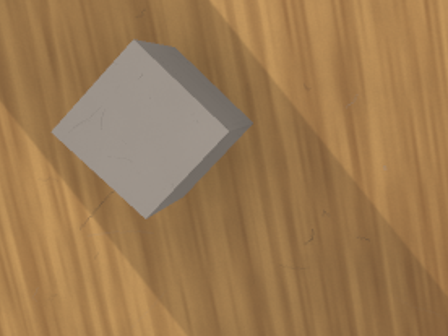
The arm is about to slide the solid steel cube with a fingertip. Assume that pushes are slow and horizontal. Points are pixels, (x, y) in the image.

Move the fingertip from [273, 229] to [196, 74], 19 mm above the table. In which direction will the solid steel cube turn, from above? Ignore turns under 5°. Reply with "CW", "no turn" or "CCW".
CCW
